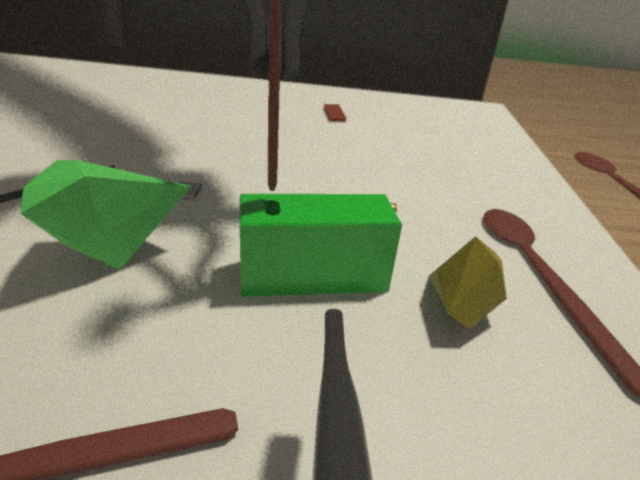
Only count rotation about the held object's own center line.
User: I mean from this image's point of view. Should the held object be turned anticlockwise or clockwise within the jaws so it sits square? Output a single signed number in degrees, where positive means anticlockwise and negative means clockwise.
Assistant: 0
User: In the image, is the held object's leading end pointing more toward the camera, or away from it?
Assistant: Away
